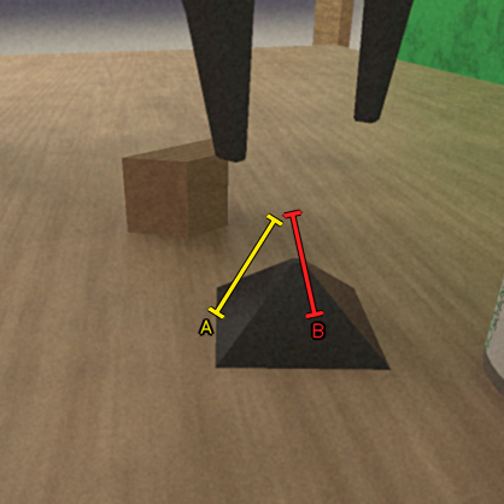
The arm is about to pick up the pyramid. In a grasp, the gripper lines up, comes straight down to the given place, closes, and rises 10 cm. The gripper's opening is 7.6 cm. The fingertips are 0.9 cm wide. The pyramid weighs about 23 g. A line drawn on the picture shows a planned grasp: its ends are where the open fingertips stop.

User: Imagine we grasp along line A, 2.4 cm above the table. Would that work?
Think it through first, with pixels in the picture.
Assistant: Open fingertips: (216, 312) and (274, 219)
Way in: clear.
Between the pads: nothing. They close 0.7 cm short of it.
Answer: No
